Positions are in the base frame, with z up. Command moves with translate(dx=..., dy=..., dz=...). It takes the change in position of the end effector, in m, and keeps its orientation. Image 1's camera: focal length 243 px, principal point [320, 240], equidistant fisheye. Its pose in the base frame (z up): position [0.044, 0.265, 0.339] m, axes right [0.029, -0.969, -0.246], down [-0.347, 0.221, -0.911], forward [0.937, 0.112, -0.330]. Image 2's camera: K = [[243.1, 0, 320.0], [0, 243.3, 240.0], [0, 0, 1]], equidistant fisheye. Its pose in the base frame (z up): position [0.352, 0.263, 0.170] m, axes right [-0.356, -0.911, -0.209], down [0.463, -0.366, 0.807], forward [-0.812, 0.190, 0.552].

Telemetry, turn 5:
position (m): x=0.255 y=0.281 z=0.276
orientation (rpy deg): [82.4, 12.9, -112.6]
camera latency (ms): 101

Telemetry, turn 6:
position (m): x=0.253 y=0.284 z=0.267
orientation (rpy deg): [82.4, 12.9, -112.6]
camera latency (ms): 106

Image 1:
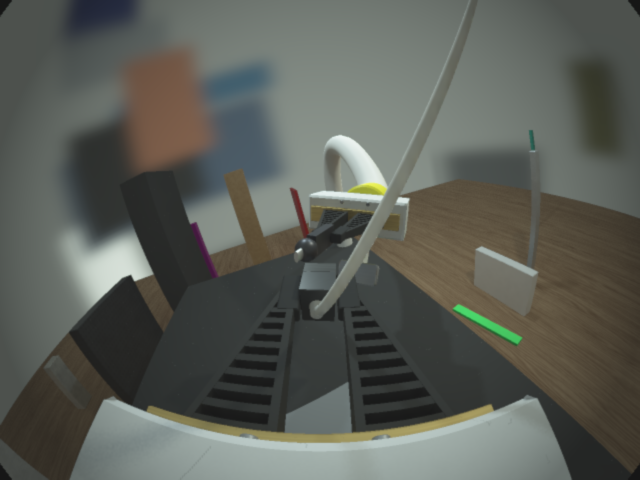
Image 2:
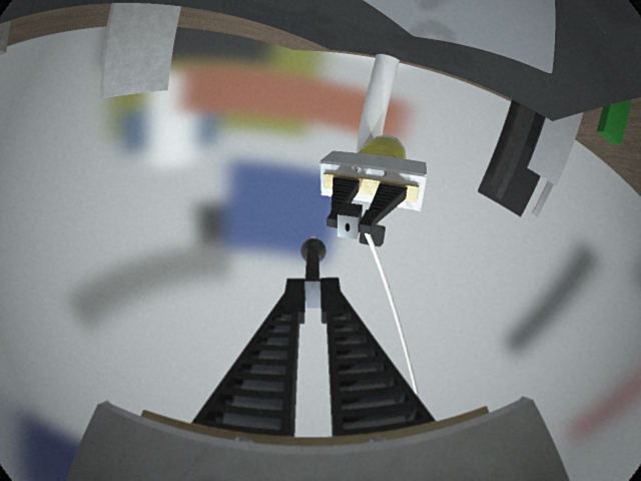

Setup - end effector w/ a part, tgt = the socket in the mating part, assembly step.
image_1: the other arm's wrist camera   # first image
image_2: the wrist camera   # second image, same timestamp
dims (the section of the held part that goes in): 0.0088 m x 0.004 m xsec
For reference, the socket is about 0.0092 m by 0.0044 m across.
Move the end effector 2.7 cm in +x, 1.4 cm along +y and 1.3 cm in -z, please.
translate(dx=0.027, dy=0.014, dz=-0.013)
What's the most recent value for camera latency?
106 ms
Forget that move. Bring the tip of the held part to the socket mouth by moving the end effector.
translate(dx=-0.031, dy=-0.018, dz=-0.004)
